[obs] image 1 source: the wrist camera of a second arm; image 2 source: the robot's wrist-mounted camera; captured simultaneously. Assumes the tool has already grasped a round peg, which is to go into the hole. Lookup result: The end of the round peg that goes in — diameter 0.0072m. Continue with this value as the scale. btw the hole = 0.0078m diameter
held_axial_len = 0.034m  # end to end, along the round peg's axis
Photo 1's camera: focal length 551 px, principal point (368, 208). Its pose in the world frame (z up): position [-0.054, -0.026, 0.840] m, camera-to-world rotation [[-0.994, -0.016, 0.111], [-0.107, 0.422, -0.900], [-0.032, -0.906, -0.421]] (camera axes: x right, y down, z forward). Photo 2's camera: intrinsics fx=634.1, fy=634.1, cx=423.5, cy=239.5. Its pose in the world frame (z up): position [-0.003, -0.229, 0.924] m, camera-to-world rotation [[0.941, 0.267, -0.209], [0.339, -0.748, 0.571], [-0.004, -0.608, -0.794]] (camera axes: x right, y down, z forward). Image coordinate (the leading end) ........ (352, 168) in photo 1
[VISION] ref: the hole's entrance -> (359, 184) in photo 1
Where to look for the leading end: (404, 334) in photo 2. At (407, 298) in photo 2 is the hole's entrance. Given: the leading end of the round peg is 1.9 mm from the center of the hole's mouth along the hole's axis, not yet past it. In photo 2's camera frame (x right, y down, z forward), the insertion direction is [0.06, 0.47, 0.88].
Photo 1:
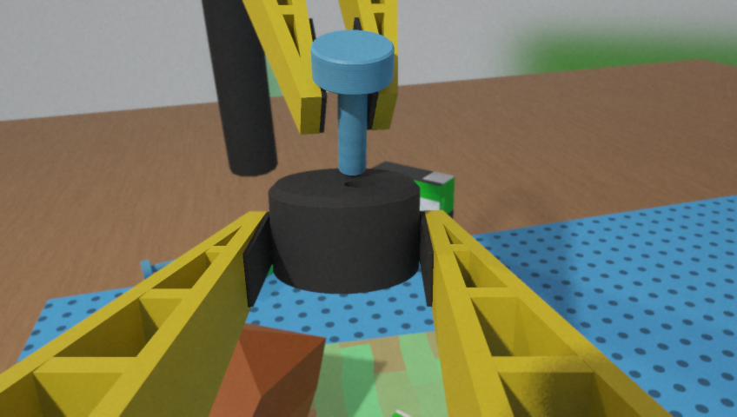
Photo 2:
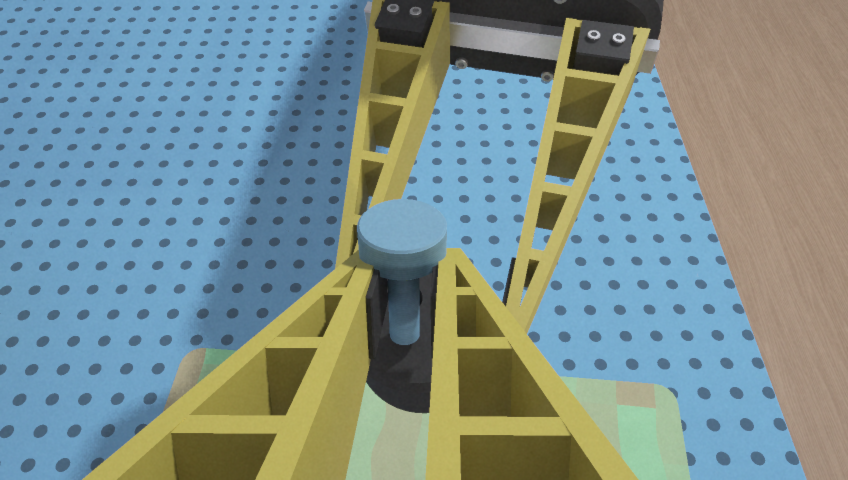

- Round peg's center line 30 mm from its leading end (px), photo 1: (352, 60)
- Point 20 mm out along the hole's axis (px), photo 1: (358, 101)
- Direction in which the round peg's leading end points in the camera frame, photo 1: [-0.02, 0.78, 0.63]
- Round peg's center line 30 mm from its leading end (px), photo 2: (402, 237)
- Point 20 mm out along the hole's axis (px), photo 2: (399, 263)
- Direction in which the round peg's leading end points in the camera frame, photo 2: [0.00, 0.78, 0.62]
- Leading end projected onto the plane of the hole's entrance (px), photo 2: (405, 337)
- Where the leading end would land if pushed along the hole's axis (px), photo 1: (352, 175)

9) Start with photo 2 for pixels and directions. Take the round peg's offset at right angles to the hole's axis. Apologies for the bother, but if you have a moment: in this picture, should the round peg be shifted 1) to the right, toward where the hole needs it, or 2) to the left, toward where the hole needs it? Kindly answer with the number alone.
1

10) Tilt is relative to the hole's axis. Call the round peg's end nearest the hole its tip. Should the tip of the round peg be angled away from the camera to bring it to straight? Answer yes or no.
yes

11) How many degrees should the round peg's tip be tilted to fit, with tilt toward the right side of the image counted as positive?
8°

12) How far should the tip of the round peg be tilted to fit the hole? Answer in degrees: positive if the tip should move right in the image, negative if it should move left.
+8°

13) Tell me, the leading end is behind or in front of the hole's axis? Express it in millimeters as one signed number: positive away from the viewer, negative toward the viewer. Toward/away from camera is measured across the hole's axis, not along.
-10.1

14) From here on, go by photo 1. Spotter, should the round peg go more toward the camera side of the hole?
Yes

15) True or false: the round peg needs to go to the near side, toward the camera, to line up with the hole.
True

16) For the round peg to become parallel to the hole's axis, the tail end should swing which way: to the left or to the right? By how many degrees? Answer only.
Left, 1°
